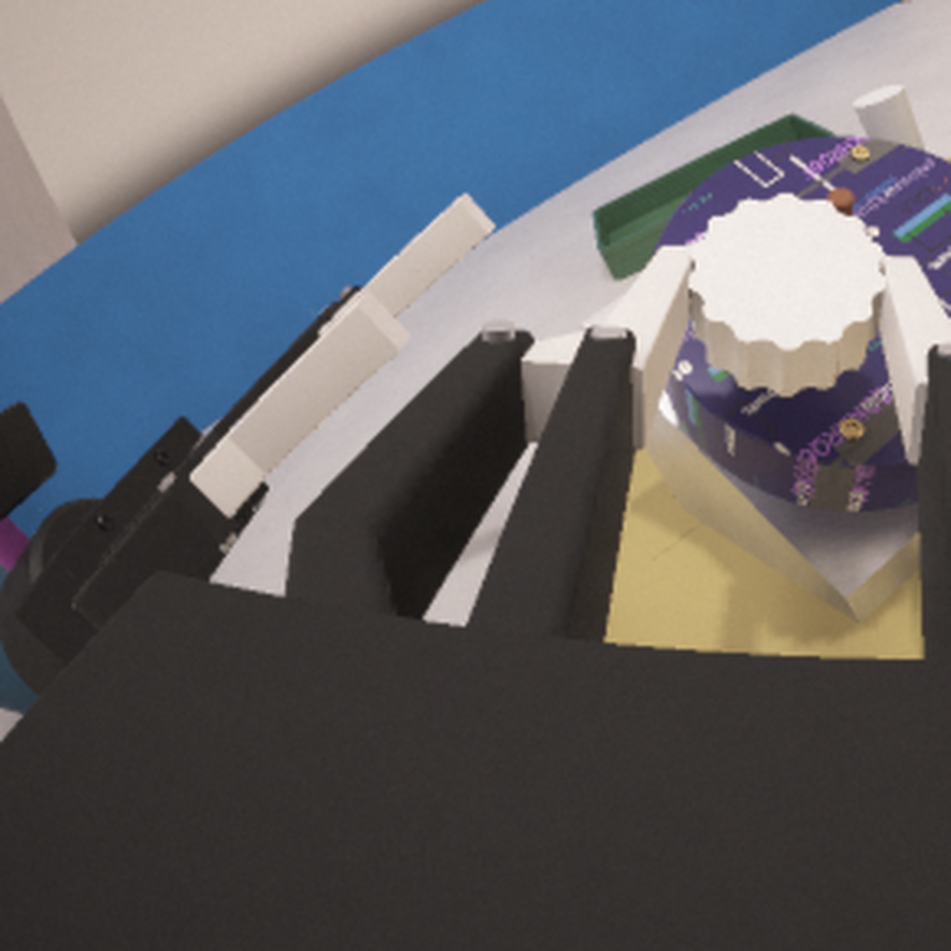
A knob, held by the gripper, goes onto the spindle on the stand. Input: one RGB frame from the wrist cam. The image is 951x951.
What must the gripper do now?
Shift the knob 9.3 mm right and 34.5 mm away from the camera. Then slide it straight on.
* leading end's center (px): (785, 316)
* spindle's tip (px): (841, 195)
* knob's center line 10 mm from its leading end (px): (786, 283)
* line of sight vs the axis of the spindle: 43°
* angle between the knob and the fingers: 56°
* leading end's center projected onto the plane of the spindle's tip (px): (784, 324)
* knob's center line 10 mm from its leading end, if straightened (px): (786, 283)
